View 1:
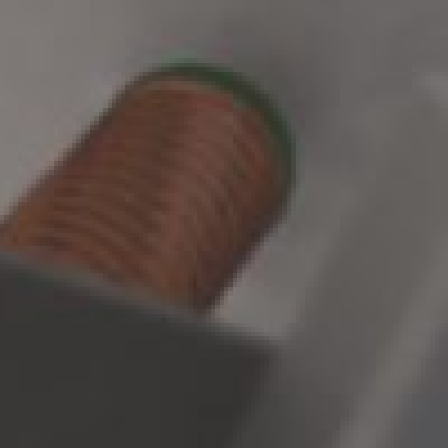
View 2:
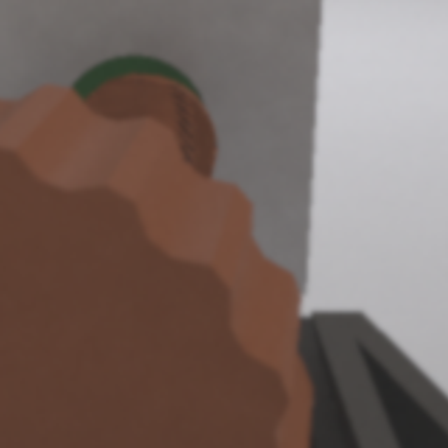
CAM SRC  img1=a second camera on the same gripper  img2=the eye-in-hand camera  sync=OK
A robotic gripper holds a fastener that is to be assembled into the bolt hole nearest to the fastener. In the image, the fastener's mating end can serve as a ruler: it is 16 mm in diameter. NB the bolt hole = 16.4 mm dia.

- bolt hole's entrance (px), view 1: [191, 165]
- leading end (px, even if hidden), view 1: [186, 171]
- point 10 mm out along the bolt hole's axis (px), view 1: [157, 199]
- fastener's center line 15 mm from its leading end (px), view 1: [116, 256]
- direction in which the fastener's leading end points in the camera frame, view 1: [0.49, -0.50, 0.71]
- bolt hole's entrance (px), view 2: [131, 128]
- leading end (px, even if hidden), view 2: [144, 145]
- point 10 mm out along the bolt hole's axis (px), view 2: [134, 153]
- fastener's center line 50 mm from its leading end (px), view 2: [43, 317]
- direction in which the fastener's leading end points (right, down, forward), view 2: [0.28, -0.32, 0.90]
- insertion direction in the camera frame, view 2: [0.10, -0.34, 0.93]
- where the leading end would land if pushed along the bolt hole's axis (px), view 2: [142, 133]
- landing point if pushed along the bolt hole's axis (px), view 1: [203, 154]

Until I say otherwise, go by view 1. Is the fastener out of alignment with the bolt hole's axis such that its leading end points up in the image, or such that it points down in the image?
up

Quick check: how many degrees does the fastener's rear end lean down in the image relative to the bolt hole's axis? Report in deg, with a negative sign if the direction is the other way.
9.7

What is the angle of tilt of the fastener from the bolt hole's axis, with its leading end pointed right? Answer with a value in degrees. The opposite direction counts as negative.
4.0

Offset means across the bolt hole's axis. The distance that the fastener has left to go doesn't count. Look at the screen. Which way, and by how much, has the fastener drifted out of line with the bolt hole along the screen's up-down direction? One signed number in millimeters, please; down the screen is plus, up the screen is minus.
-1.0 mm

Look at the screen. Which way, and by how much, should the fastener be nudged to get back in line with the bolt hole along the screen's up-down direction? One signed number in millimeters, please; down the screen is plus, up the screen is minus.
+1.0 mm
